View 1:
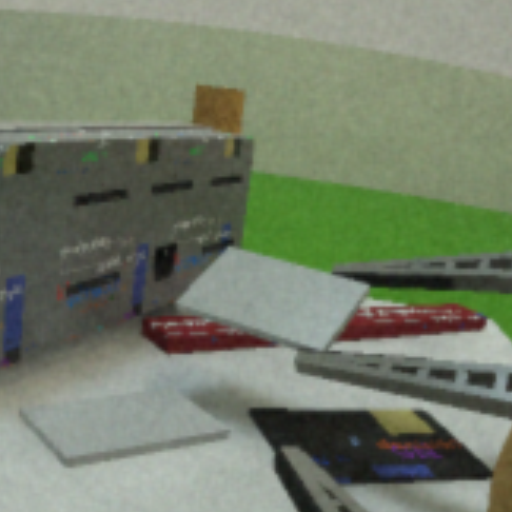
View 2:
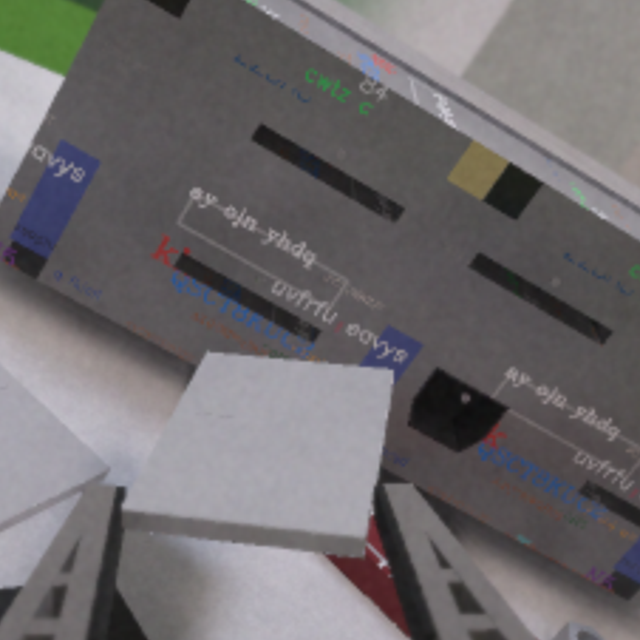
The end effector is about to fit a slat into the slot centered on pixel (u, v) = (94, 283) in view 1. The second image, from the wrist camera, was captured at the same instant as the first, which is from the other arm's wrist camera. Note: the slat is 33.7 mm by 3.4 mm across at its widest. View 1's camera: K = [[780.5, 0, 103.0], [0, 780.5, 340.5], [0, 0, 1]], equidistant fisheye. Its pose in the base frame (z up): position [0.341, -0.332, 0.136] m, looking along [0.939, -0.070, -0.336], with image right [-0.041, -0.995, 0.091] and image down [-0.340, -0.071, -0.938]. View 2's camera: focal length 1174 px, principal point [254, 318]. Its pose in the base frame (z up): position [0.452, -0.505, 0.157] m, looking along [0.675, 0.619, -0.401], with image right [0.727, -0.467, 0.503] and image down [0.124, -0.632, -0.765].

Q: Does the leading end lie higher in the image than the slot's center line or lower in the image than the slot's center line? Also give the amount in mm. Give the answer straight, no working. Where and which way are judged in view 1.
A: Higher, 12 mm
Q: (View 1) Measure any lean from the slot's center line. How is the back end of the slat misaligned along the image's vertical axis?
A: Tilted down
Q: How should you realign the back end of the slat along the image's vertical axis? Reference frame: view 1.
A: Tilt it up
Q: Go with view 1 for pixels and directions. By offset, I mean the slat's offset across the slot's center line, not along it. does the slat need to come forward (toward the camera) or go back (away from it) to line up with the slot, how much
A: forward, 4 mm
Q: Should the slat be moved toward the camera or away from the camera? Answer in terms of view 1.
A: toward the camera
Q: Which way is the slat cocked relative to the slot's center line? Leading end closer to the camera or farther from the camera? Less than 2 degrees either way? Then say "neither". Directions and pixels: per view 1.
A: Farther
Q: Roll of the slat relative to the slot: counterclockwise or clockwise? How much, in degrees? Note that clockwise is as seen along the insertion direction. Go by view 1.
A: Counterclockwise, 29.3 degrees
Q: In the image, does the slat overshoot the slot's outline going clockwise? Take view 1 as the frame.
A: No.
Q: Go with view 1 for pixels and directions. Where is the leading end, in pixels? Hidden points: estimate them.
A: [203, 277]
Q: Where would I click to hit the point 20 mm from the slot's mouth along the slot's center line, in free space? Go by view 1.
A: [139, 295]
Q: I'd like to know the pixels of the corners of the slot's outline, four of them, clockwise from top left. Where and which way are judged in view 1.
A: [66, 286], [120, 270], [119, 280], [65, 297]
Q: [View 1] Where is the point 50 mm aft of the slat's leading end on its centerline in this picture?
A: [330, 315]
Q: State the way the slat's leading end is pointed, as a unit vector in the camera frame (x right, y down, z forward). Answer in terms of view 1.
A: [-0.74, -0.28, 0.61]
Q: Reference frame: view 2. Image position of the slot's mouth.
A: [248, 299]
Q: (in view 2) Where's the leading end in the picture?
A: [299, 368]
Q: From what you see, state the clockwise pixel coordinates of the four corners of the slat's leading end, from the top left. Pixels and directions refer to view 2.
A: [207, 351], [394, 369], [392, 386], [207, 368]
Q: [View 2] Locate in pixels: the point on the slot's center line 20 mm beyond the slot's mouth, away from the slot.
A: [241, 341]
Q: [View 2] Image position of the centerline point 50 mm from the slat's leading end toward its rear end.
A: [248, 510]
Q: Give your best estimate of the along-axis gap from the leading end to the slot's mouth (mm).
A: 40 mm
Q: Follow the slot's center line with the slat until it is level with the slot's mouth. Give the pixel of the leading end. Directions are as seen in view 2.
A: [304, 278]
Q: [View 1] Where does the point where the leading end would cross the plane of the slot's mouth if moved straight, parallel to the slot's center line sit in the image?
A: [108, 253]
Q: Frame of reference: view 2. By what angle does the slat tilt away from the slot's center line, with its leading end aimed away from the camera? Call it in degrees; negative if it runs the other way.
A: 3.7
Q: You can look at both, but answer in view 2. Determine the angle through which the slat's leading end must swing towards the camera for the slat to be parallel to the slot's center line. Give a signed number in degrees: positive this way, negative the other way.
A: 3.7
